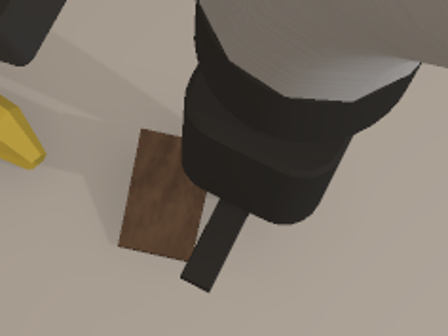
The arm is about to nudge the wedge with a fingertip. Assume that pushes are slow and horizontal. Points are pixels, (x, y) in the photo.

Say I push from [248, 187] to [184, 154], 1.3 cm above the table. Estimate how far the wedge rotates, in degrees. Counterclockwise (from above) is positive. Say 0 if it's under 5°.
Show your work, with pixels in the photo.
In the photo, it goes mostly left.
The center of mass is at [169, 185].
The push's line passes above the center of mass.
Pushing left, above the center of mass, turns it counterclockwise.
Answer: 34
